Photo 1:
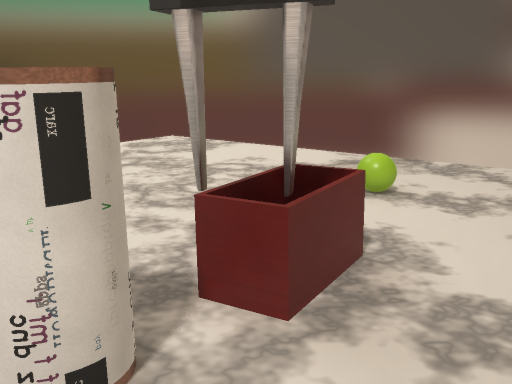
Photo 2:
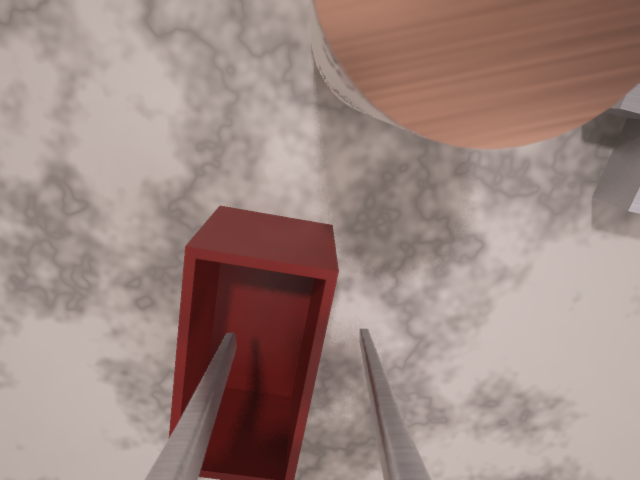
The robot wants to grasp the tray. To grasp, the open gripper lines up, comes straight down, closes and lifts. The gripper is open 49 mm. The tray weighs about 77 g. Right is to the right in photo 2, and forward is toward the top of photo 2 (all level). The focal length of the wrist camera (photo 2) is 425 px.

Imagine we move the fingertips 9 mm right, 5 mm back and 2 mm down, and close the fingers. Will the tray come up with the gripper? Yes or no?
Yes

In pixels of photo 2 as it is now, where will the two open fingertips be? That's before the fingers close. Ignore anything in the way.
[260, 346] and [381, 342]

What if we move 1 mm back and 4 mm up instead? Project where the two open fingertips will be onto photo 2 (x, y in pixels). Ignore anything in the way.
[234, 348] and [360, 344]

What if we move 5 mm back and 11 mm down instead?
[241, 336] and [356, 332]

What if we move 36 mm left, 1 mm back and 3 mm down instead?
[148, 337] and [270, 333]
